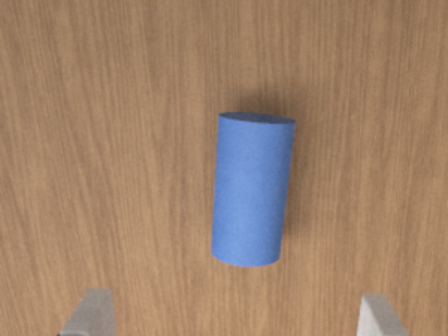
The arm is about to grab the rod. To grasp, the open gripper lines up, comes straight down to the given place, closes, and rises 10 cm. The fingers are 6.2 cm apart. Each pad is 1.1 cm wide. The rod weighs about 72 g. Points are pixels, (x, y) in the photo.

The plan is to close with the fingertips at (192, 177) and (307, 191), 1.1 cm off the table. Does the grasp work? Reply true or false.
true
